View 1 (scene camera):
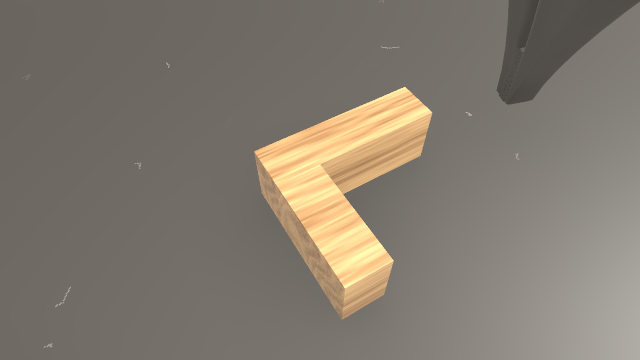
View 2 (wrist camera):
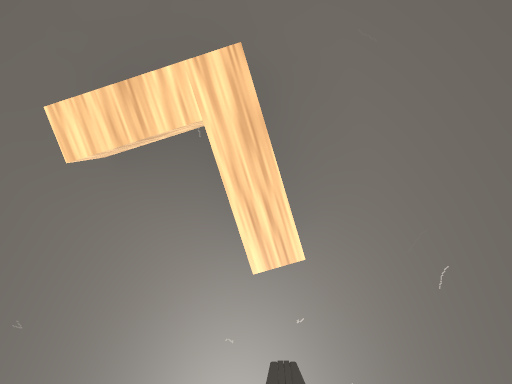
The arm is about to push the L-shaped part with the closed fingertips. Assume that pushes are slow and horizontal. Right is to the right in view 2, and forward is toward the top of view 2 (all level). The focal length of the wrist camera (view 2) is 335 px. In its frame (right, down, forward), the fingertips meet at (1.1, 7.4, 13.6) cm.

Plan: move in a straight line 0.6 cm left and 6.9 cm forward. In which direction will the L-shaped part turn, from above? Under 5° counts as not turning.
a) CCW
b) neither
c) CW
a

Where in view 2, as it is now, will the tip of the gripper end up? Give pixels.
(268, 208)

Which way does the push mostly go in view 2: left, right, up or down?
up
